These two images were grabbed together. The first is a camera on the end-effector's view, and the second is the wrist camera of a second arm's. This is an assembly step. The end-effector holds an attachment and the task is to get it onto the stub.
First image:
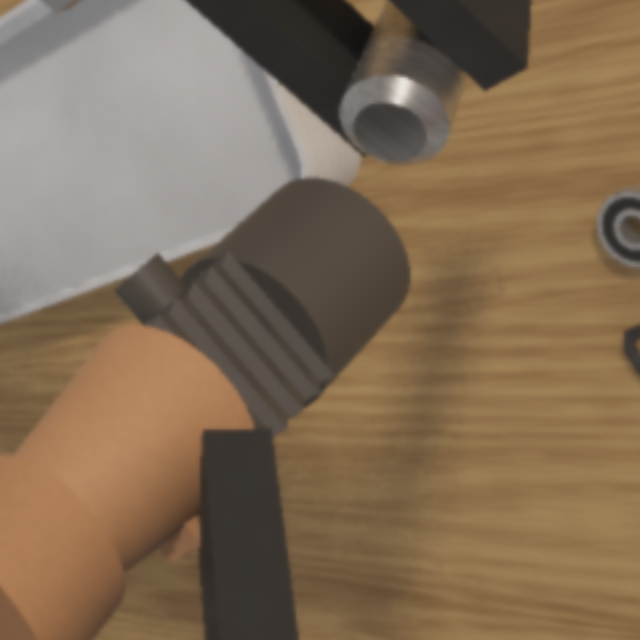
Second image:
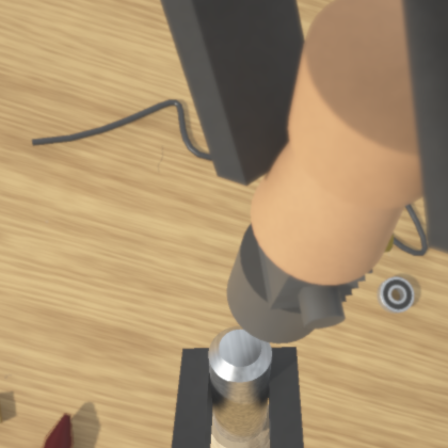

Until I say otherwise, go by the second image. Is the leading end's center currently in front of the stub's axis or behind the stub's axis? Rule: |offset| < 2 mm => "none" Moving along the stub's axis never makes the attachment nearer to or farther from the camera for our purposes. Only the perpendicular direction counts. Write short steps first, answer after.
The second image: leading end at [276, 294], stub at [240, 347]
The first image: leading end at [336, 250], stub at [389, 132]
Let g be the gap along the axis, d the offset away from the second image's camera, and s the offset to the right in the second image
s ≈ 6.1 mm
In the second image it looks 9.0 mm out along the axis: 0.5 g + 0.87 d - 0.05 s = 9.0
In the first image it looks -0.8 mm across the axis (right is positive): 0.8 d - 0.59 s = -0.8
Solving: g = 12.5 mm, d = 3.5 mm
=> Behind
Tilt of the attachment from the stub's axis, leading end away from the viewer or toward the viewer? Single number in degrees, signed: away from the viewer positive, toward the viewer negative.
14
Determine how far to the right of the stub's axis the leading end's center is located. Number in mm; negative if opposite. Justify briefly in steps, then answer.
Leading end at [276, 294], stub at [240, 347]
Gap along the axis ≈ 12.6 mm
Pushed straight on, it lands at [273, 332]
Its miss has a component of 32.4 px to the right
Scale that way ≈ 5.34 px/mm
Offset = 32.4 / 5.34 = 6.1 mm
=> 6.1
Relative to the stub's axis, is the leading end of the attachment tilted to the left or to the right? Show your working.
Leading end at [276, 294]
50 mm back along its center line: [378, 118]
If it were straight, that would be at [299, 27]
The difference has a component of 75.5 px to the right
At about 9.79 px/mm, that's 75.5 / 9.79 = 7.7 mm
Its back end leans asin(7.7 / 50) = 9° that way, so its leading end points to the left
=> Left
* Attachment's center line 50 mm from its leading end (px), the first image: [21, 561]
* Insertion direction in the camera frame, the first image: [0.35, -0.61, 0.71]
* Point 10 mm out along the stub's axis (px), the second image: [240, 318]
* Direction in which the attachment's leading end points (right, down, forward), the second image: [-0.18, 0.43, 0.89]
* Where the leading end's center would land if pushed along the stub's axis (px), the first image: [365, 175]
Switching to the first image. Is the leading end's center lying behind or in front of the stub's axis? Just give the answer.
Behind
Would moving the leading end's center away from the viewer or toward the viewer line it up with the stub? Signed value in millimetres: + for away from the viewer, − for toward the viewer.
-7.0
